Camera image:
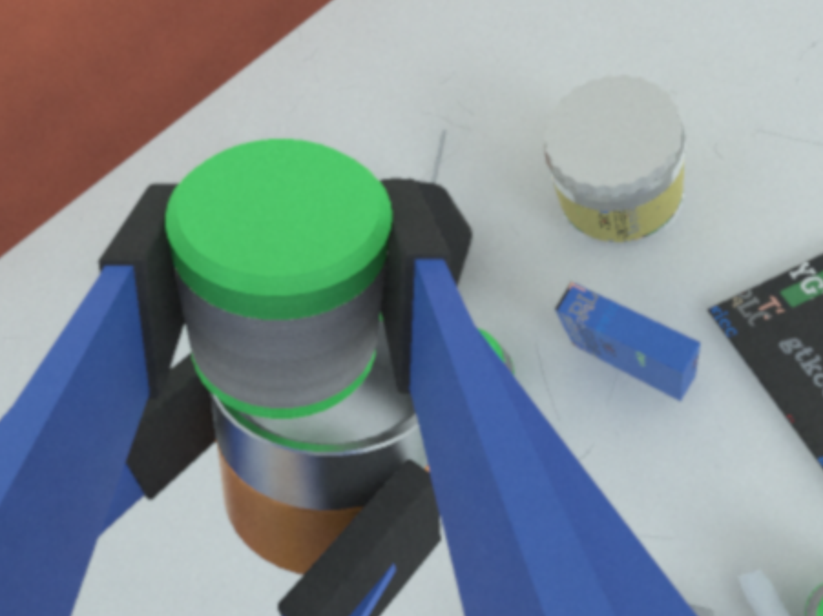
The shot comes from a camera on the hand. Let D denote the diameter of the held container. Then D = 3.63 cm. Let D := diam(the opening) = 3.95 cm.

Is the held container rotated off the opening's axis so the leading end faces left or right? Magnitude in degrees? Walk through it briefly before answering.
Leading end at [283, 343]
30 mm back along its center line: [279, 237]
If it were straight, that would be at [279, 213]
The difference has a component of 1.6 px right
At about 5.81 px/mm, that's 1.6 / 5.81 = 0.3 mm
Its rear end leans asin(0.3 / 30) = 1° that way, so its leading end points left
Answer: 1° left
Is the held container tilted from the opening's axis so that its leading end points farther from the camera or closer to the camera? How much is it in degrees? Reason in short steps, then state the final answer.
If it were straight, the held container would be seen about 49° from end-on
It's seen about 36° from end-on
Its rear end leans 49 - 36 = 13° closer to the camera, so its leading end points farther from the camera
Answer: 13° farther
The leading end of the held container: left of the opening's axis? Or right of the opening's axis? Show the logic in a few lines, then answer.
Leading end at [283, 343], opening at [326, 361]
Gap along the axis ≈ 5.0 mm
Pushed straight in, it lands at [284, 362]
Its miss has a component of 41.8 px left
Scale that way ≈ 4.93 px/mm
Offset = 41.8 / 4.93 = 8.5 mm
Answer: left
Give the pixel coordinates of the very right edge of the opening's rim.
[423, 359]
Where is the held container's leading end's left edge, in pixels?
[203, 344]
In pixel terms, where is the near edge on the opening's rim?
[330, 435]
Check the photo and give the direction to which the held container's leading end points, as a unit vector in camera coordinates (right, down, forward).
[0.01, 0.69, 0.72]
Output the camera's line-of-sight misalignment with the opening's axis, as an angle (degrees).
48
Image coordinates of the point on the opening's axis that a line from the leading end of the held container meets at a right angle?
[326, 342]
